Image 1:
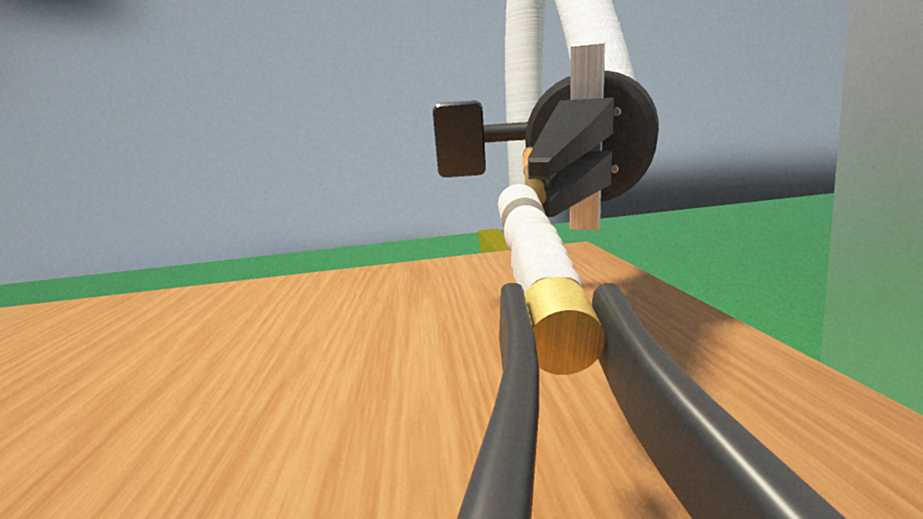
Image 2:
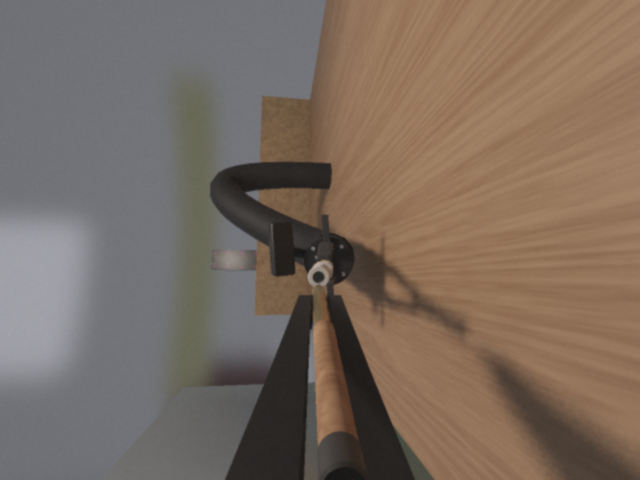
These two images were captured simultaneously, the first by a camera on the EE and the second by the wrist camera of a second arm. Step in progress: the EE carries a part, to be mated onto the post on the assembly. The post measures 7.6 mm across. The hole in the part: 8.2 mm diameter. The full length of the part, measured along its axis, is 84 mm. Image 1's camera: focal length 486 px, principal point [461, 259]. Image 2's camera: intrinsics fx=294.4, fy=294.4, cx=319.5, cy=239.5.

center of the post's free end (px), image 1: [535, 196]
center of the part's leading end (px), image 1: [518, 203]
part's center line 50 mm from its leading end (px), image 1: [539, 265]
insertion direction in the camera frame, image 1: [0.12, -0.32, 0.94]
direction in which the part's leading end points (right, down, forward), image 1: [0.00, -0.42, 0.91]
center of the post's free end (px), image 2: [318, 290]
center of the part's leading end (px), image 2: [318, 277]
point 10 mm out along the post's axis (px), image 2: [318, 286]
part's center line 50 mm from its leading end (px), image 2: [322, 270]
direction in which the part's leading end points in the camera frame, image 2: [-0.07, -0.01, -1.00]
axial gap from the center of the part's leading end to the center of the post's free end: 9.8 mm
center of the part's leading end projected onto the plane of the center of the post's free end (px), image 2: [319, 280]
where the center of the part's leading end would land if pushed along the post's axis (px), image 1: [518, 198]
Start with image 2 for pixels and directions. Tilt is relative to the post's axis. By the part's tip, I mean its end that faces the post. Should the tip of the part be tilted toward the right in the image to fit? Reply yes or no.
yes
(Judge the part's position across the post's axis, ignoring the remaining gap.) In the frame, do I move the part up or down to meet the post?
down
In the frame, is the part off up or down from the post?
up
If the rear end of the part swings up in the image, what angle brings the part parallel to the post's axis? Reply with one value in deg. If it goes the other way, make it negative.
6
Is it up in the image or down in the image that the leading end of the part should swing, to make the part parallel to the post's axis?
down
